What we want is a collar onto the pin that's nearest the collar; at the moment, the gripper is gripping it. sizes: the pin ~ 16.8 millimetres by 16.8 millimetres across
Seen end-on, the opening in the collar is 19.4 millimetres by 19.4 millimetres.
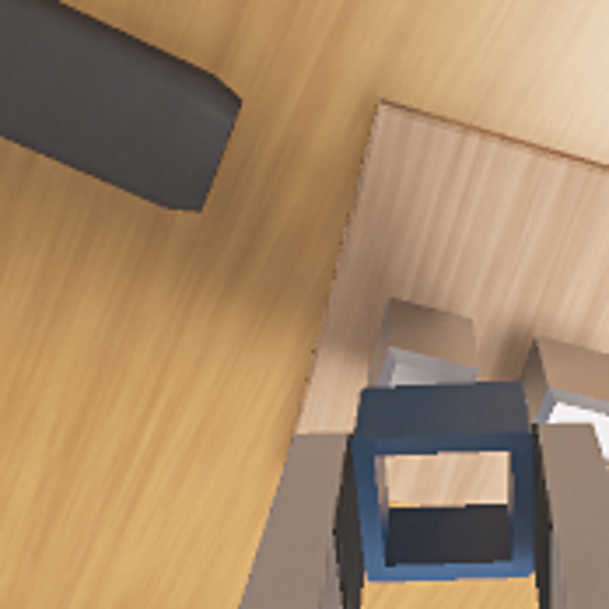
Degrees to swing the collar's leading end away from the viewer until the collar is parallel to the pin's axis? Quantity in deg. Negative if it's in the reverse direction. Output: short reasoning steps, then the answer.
If it were straight, the collar would be seen about 31° from end-on
It's seen about 31° from end-on
Its rear end leans 31 - 31 = 0°
=> 0
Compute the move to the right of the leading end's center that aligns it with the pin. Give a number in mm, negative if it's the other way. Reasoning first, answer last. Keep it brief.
Leading end at (445, 454), pin at (421, 403)
Gap along the axis ≈ 23.0 mm
Pushed straight on, it lands at (440, 387)
Its miss has a component of 19.6 px to the right
Scale that way ≈ 5.6 px/mm
Offset = 19.6 / 5.6 = 3.5 mm
=> -3.5
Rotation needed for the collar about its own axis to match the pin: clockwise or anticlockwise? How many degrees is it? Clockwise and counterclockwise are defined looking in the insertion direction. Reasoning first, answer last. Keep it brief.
Across its leading end, its midline runs from (365, 458) to (526, 451)
Matched to the pin, that would run from (368, 434) to (521, 474)
So it's rolled about 20° anticlockwise
=> clockwise, 20 degrees
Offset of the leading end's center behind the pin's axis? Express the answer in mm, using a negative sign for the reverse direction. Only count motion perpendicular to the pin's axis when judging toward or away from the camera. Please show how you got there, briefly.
Leading end at (445, 454), pin at (421, 403)
Gap along the axis ≈ 23.0 mm
Pushed straight on, it lands at (440, 387)
Its miss has a component of 14.5 px toward the viewer
Scale that way ≈ 4.96 px/mm
Offset = 14.5 / 4.96 = 2.9 mm
=> -2.9
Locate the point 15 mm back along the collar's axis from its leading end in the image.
(445, 506)
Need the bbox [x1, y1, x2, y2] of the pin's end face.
[377, 362, 467, 441]
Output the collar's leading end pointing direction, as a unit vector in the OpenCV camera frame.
[0.02, -0.54, 0.84]
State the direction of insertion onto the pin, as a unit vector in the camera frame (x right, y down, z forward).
[-0.02, -0.55, 0.84]
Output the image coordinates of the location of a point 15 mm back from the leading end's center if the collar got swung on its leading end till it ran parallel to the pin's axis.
(449, 507)
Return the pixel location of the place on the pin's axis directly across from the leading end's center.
(424, 471)
